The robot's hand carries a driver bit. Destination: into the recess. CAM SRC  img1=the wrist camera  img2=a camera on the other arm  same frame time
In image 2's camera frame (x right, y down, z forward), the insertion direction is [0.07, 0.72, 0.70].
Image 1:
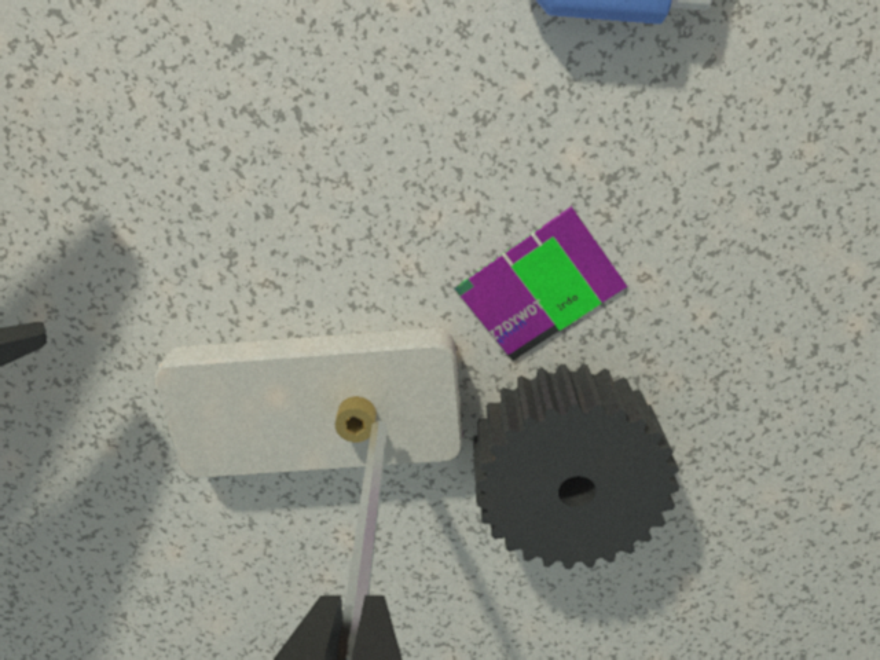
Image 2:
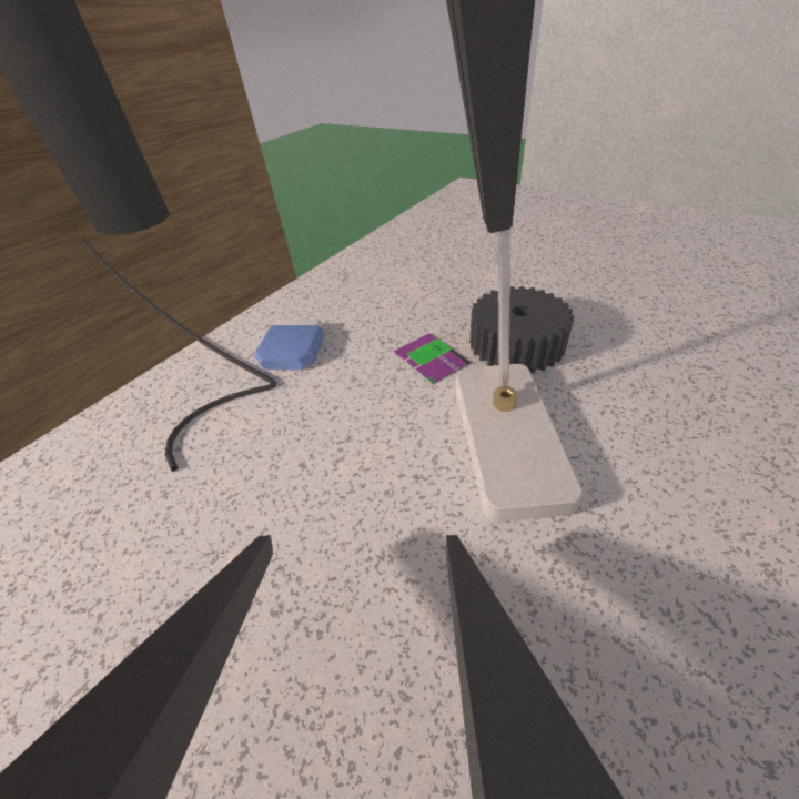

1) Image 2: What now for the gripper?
Tilt the driver bit's rear end 6° to the right, pivoting on its leading end. Roll it 4° anticlockwise, as seen from its rear end. Shift the driver bit 1.4 mm to the right and 6.0 mm toward the viewer. Then guide it straight in.
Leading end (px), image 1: (379, 427)
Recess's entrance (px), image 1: (354, 425)
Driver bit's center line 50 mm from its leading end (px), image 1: (363, 553)
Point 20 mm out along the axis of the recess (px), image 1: (344, 475)
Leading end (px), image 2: (504, 383)
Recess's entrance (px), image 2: (505, 393)
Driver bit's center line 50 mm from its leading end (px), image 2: (504, 276)
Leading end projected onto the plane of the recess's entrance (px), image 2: (504, 383)
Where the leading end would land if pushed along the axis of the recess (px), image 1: (379, 426)
